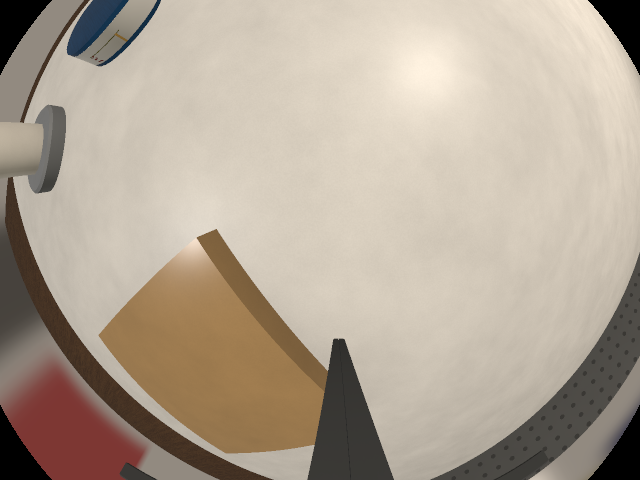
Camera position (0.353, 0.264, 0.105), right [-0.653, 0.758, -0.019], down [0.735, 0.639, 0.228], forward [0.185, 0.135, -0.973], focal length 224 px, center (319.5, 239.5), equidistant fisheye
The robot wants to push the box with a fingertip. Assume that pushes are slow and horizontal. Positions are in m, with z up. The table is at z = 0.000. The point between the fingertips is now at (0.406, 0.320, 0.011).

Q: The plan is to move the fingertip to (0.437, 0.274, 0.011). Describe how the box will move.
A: It slides, and turns counterclockwise by about 15° (seen from above).

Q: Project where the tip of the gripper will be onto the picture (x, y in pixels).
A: (234, 326)

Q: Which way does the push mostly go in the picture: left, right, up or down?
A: left

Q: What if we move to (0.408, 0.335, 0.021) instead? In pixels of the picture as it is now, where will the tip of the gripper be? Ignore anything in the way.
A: (357, 367)
